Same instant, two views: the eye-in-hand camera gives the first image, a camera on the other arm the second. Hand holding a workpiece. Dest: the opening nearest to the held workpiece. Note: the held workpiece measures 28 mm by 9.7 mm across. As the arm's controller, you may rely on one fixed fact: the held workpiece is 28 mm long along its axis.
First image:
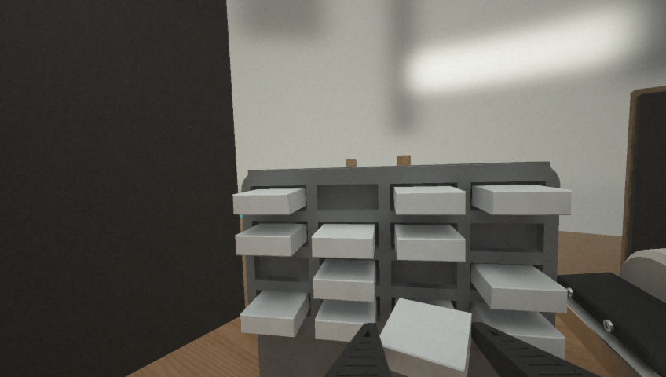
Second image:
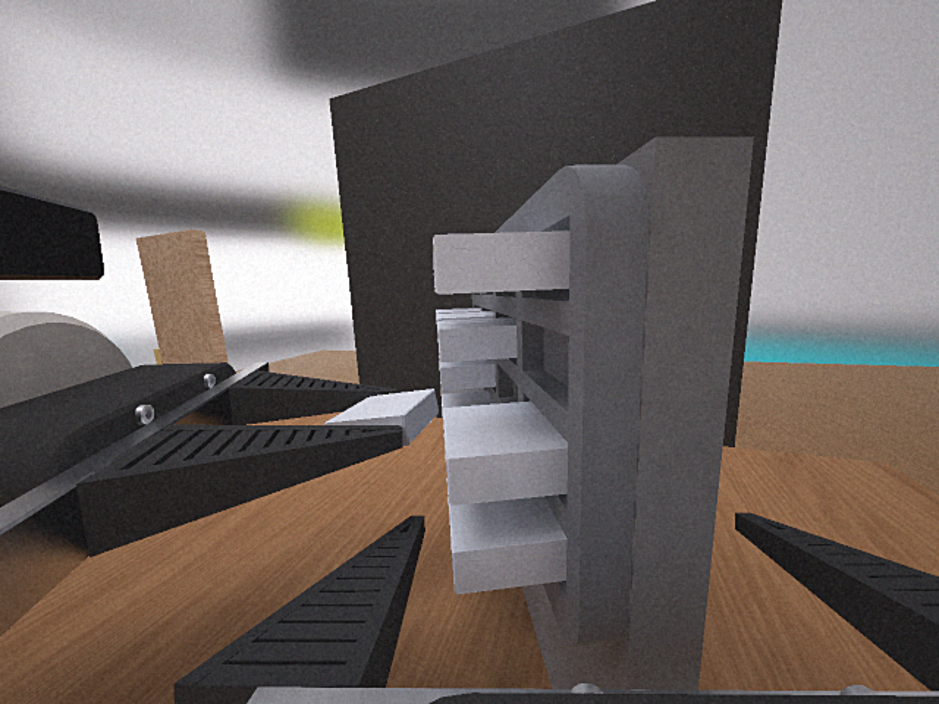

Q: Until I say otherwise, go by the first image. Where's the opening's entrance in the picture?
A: (423, 274)
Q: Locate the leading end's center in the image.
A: (433, 314)
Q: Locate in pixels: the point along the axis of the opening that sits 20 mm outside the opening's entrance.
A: (429, 292)
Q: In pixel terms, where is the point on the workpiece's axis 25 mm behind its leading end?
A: (419, 360)
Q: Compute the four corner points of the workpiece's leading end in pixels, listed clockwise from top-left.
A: (400, 298), (470, 313), (470, 333), (401, 316)
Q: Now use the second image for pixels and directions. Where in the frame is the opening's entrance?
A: (506, 392)
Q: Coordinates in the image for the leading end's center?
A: (423, 414)
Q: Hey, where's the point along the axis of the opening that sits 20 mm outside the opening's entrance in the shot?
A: (449, 396)
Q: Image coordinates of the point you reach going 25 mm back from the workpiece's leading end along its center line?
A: (359, 420)
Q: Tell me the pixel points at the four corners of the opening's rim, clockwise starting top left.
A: (497, 363), (517, 386), (518, 430), (498, 397)
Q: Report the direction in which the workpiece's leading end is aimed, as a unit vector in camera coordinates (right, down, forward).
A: [0.95, -0.14, -0.27]
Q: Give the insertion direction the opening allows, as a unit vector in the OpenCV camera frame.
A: [0.99, -0.06, 0.09]
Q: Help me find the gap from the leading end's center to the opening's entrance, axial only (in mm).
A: 29.0 mm
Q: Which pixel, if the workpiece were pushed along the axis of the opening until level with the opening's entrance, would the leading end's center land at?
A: (507, 407)
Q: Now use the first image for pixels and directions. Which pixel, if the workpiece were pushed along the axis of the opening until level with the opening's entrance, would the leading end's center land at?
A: (424, 284)
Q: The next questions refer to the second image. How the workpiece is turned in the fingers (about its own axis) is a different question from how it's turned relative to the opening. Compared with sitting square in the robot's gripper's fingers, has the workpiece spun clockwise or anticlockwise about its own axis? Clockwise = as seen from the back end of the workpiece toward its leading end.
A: anticlockwise
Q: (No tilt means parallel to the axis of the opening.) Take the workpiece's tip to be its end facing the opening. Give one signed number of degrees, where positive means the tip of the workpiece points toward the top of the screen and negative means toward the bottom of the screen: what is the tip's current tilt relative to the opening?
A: 2
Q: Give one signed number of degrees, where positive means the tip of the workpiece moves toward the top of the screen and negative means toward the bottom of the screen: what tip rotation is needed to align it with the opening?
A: -2
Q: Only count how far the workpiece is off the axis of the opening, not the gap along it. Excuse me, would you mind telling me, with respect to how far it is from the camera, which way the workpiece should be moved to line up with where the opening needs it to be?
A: Nearer the camera
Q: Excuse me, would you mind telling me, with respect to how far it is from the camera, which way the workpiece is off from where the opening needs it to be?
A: Too far from the camera
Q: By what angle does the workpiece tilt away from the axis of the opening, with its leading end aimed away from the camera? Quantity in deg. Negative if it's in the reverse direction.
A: -21
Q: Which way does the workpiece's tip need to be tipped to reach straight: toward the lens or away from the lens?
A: Away from the lens, by 21°.
